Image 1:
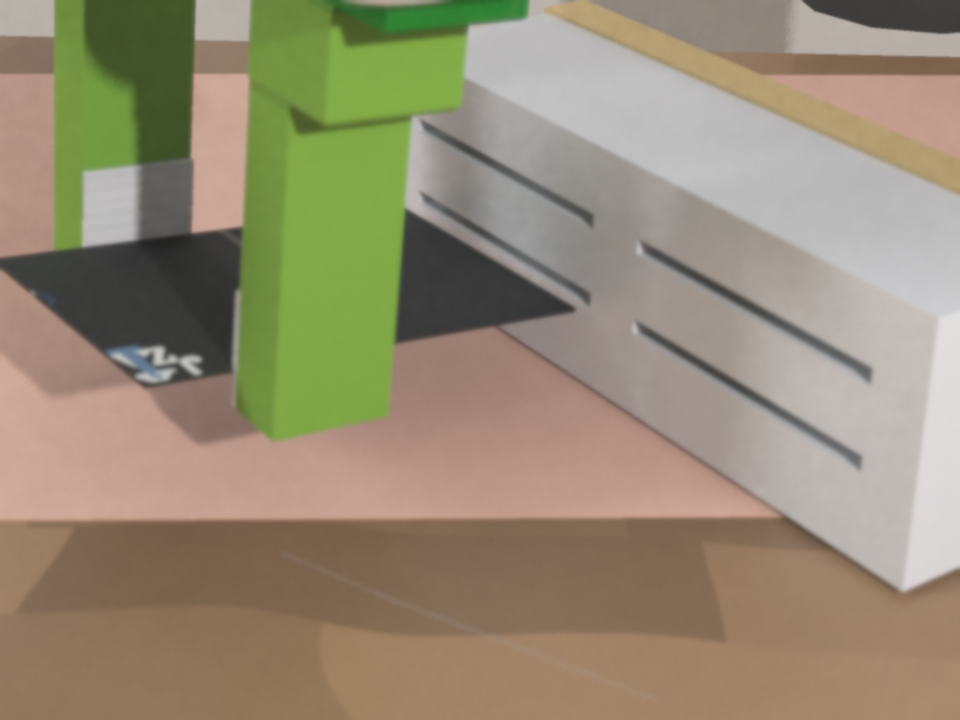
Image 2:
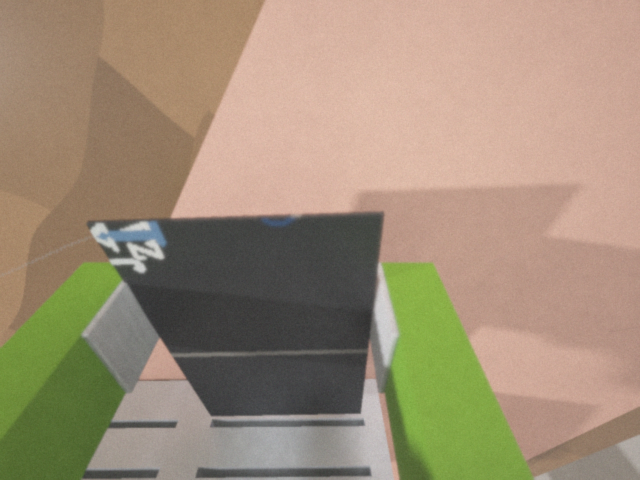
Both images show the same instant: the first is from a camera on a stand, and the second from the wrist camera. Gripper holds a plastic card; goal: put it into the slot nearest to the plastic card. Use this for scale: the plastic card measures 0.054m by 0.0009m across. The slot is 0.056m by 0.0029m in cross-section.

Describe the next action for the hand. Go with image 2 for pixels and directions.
Swing the plastic card's rear end 3.6 degrees right and 7.0 degrees away from the camera, pivoting on its tip. Shift the plastic card 1.1 mm toward the camera. Then guide it straight in.

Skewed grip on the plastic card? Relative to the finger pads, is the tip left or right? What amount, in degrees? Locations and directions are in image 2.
2.1 degrees right
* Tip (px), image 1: (485, 256)
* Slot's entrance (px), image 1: (499, 245)
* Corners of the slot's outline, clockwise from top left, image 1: (418, 189), (590, 292), (590, 307), (418, 203)
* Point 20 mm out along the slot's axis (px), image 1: (410, 270)
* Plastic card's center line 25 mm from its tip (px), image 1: (374, 272)
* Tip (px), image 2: (285, 414)
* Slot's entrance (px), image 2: (288, 422)
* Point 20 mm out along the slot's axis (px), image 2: (284, 389)
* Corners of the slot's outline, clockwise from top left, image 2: (212, 419), (364, 417), (365, 426), (209, 427)
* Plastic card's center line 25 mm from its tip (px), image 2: (276, 380)
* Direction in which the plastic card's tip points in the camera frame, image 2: [0.04, 0.78, 0.63]
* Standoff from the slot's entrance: 3.7 mm
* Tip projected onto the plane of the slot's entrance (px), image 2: (286, 419)
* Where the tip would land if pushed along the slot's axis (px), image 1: (501, 251)
